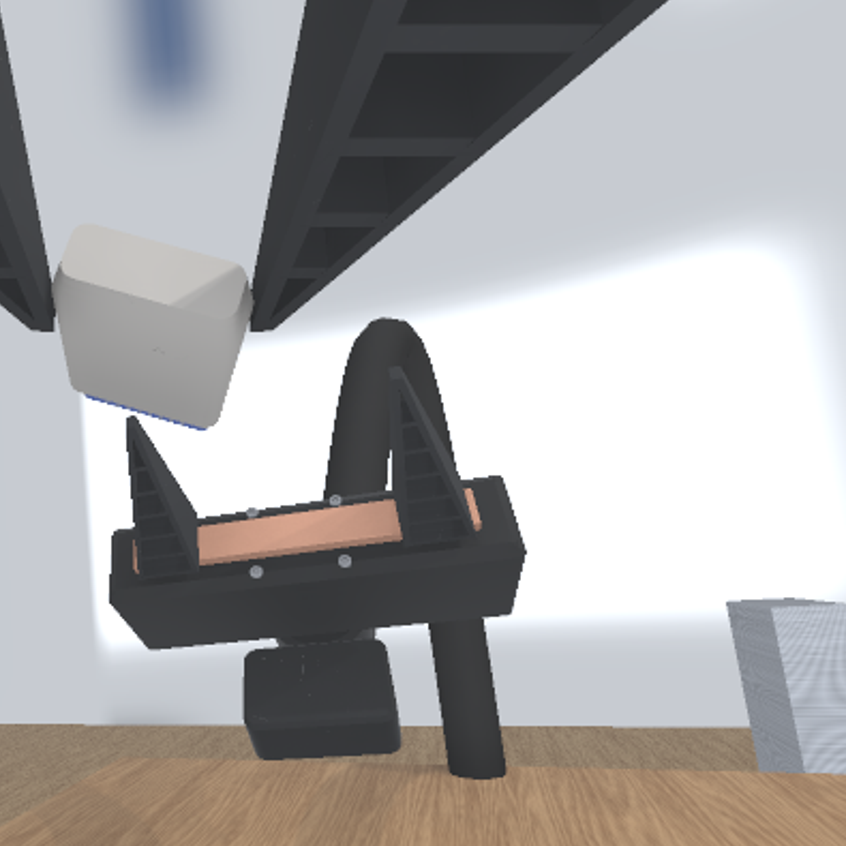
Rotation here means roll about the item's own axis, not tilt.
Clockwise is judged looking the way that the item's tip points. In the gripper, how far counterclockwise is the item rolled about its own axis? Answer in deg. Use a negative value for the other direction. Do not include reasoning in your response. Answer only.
-16.8

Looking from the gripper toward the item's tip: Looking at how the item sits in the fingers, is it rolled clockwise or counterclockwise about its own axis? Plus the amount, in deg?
Clockwise, 16.8°

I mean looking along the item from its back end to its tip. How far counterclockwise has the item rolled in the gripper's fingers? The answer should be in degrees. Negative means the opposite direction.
-16.8

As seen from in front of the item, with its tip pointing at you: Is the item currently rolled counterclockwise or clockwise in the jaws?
Counterclockwise
